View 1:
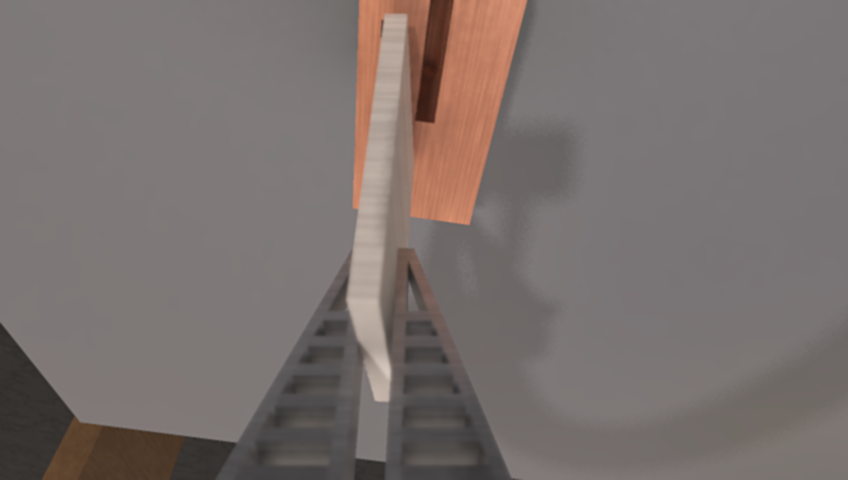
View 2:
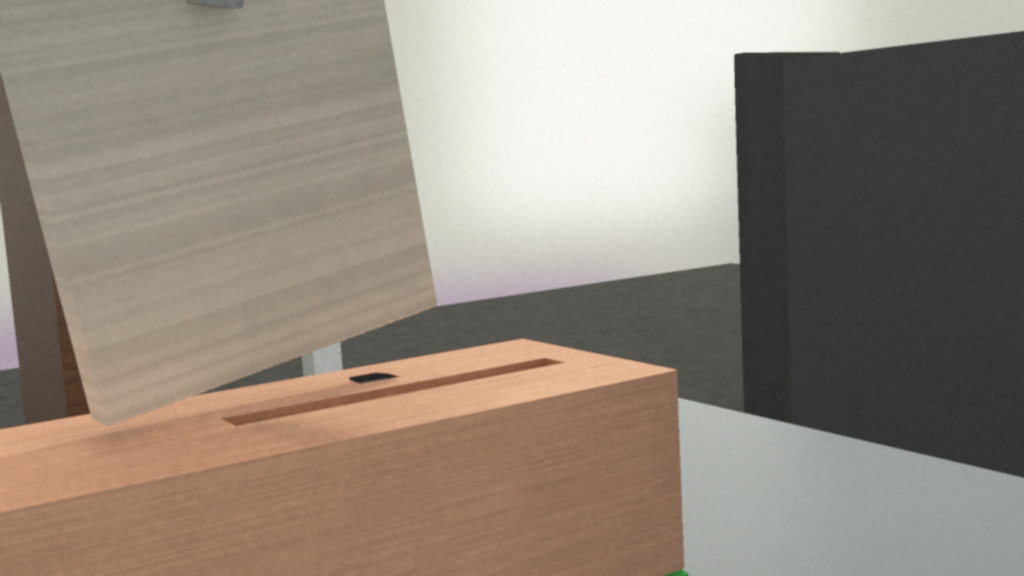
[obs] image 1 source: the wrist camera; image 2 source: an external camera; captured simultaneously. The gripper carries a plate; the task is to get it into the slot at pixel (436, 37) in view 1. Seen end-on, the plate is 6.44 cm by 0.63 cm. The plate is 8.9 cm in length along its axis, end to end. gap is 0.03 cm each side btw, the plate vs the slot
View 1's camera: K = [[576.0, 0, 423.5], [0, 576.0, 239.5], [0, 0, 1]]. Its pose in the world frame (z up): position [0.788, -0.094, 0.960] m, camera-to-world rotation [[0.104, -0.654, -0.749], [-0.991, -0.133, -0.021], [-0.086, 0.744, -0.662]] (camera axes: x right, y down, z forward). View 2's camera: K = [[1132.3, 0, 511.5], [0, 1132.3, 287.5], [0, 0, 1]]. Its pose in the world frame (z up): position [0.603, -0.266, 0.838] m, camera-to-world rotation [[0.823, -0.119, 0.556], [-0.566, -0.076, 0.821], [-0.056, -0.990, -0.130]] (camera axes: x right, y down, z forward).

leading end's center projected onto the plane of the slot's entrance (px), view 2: (283, 399)
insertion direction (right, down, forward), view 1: [0.09, -0.74, 0.66]
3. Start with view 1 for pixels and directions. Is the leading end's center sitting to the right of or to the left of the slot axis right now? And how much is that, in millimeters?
8 mm left
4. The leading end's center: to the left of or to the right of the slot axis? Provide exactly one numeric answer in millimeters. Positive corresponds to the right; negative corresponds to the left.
-8
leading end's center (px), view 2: (280, 358)
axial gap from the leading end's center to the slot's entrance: 7 mm
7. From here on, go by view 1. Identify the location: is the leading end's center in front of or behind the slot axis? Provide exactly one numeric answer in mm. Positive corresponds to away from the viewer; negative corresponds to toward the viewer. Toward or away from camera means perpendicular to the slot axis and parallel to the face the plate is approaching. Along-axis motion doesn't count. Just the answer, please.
20
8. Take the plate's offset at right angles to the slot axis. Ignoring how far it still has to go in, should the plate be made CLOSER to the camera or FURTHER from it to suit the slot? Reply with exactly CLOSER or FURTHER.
CLOSER
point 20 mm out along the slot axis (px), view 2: (398, 275)
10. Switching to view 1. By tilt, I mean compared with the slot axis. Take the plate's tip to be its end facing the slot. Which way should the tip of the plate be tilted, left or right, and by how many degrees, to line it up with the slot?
Right, 4 degrees
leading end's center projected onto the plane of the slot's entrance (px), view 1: (403, 87)
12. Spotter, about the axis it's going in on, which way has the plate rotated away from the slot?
Counterclockwise
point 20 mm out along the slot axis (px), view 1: (431, 73)
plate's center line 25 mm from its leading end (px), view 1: (395, 158)
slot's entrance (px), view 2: (406, 388)
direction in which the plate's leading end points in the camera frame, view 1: [0.05, -0.84, 0.54]
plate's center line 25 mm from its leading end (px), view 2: (250, 216)
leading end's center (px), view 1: (401, 99)
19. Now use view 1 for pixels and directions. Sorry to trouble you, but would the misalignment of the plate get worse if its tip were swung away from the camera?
No
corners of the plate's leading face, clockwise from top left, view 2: (92, 420), (417, 302), (437, 305), (107, 427)
